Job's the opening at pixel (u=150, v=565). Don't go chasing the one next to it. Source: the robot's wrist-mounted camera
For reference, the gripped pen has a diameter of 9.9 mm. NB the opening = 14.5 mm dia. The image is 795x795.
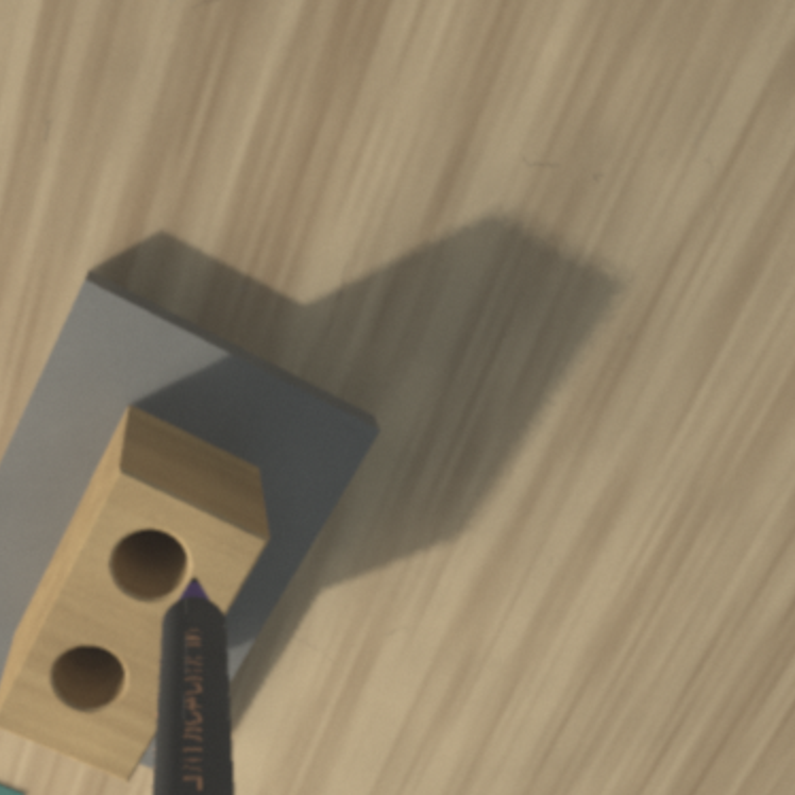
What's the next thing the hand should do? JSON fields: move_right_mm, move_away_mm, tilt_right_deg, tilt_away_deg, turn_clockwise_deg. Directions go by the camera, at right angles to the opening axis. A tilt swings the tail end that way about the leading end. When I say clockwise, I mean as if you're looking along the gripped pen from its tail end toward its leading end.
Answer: {"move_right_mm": -7.9, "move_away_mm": 10.0, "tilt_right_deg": 0, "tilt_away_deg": 0, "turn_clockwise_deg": 0}

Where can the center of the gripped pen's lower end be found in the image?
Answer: [194, 579]

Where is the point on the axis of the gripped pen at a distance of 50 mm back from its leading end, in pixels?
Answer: [193, 741]

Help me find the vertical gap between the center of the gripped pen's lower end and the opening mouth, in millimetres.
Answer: 28 mm

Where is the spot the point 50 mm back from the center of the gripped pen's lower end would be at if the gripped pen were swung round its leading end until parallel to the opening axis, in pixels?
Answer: [195, 740]

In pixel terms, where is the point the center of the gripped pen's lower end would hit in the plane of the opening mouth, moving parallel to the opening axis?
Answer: [193, 517]

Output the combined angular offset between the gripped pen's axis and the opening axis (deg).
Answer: 0°
